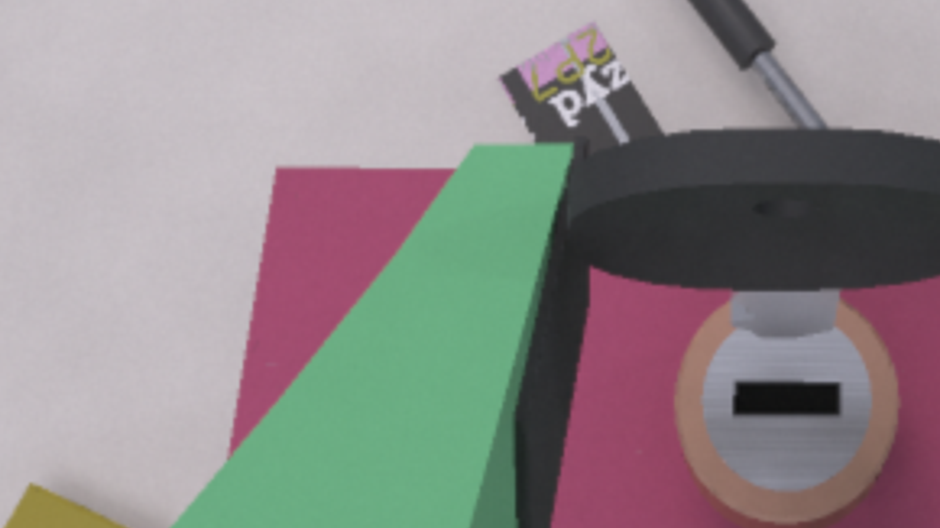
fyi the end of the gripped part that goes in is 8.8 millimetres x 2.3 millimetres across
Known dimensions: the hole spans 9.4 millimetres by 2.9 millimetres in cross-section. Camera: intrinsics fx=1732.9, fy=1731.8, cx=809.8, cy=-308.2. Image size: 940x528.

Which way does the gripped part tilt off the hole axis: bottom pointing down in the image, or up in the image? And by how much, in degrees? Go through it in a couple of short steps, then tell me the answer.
Bottom at x=777, y=323
30 mm back along its center line: x=782, y=229
If it were straight, that would be at x=782, y=229
The difference has a component of 0.0 px up in the image
At about 15.16 px/mm, that's 0.0 / 15.16 = 0.0 mm
Its top leans asin(0.0 / 30) = 0° that way
=> 0°

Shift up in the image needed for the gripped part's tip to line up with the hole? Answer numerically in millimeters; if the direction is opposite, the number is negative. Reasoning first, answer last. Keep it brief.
Bottom at x=777, y=323, hole at x=787, y=398
Gap along the axis ≈ 13.8 mm
Pushed straight in, it lands at x=776, y=356
Its miss has a component of 42.1 px up in the image
Scale that way ≈ 12.04 px/mm
Offset = 42.1 / 12.04 = 3.5 mm
=> -3.5

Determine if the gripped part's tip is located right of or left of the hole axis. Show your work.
Bottom at x=777, y=323, hole at x=787, y=398
Gap along the axis ≈ 13.8 mm
Pushed straight in, it lands at x=776, y=356
Its miss has a component of 11.1 px left
Scale that way ≈ 11.38 px/mm
Offset = 11.1 / 11.38 = 1.0 mm
=> left

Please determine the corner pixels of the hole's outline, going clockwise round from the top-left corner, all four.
x=733, y=380, x=840, y=381, x=840, y=416, x=732, y=415

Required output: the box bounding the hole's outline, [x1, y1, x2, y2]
[732, 380, 840, 416]

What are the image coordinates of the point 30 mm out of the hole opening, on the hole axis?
x=792, y=326

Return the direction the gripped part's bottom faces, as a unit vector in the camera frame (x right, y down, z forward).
[-0.03, 0.52, 0.85]
